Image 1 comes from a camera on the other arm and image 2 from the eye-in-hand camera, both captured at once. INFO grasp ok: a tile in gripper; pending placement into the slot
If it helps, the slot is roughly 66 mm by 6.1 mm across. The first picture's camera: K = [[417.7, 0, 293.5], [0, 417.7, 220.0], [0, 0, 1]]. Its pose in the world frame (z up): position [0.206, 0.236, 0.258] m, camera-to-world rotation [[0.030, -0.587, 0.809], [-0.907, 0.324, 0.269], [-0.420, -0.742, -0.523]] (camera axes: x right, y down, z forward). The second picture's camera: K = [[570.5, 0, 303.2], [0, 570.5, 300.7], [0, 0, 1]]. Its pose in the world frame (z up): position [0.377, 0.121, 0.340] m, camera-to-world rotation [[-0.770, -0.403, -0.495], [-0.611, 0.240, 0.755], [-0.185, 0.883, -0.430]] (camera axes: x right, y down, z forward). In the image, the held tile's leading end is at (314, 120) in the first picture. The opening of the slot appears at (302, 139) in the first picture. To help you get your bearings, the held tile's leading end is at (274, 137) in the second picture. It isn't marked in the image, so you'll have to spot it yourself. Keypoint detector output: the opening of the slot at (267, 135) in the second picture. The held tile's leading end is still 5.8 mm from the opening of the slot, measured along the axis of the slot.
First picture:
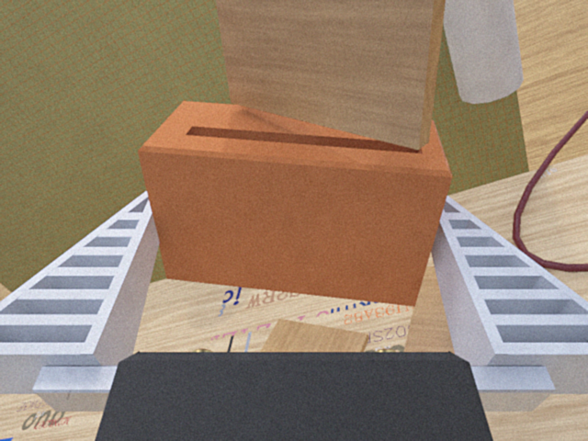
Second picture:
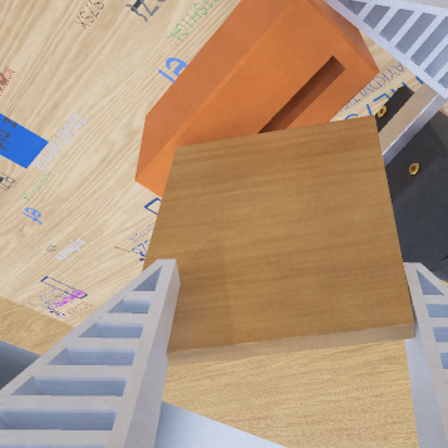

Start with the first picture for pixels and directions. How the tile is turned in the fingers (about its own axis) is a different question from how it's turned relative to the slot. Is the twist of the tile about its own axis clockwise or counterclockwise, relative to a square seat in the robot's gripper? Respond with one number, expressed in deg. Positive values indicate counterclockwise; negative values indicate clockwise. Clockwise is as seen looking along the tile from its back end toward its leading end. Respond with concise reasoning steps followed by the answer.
Across its leading end, its midline runs from (236, 101) to (423, 146)
Square in the fingers, that would run from (253, 96) to (406, 156)
So it's rolled about 11° counterclockwise
Answer: 11
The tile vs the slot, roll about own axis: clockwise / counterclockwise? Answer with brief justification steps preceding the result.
Across its leading end, its midline runs from (236, 101) to (423, 146)
Matched to the slot, that would run from (201, 122) to (437, 118)
So it's rolled about 35° clockwise
Answer: Clockwise
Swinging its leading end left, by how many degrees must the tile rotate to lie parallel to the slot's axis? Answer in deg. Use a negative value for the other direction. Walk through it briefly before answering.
Leading end at (314, 120)
20 mm back along its center line: (311, 42)
If it were straight, that would be at (318, 43)
The difference has a component of 7.3 px left
At about 4.08 px/mm, that's 7.3 / 4.08 = 1.8 mm
Its back end leans asin(1.8 / 20) = 5° that way, so its leading end points right
Answer: 5
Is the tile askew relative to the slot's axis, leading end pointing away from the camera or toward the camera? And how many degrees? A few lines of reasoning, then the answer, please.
Leading end at (314, 120)
20 mm back along its center line: (311, 42)
If it were straight, that would be at (318, 43)
The difference has a component of 1.4 px away from the camera
At about 1.06 px/mm, that's 1.4 / 1.06 = 1.3 mm
Its back end leans asin(1.3 / 20) = 4° that way, so its leading end points toward the camera
Answer: Toward, 4°
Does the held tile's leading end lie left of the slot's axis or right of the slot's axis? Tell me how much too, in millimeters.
Right, 3.2 mm
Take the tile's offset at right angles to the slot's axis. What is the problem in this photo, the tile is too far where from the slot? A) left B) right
B
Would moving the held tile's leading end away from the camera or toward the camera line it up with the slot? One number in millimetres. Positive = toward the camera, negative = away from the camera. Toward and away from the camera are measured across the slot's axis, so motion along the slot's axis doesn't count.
-0.2
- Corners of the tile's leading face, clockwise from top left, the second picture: (176, 146), (374, 114), (375, 128), (181, 159)
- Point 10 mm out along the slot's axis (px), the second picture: (269, 151)
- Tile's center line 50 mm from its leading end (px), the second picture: (269, 236)
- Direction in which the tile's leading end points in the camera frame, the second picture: [-0.01, -0.72, 0.70]
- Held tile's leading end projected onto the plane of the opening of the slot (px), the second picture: (273, 128)
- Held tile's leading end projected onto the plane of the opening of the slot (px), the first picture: (313, 140)
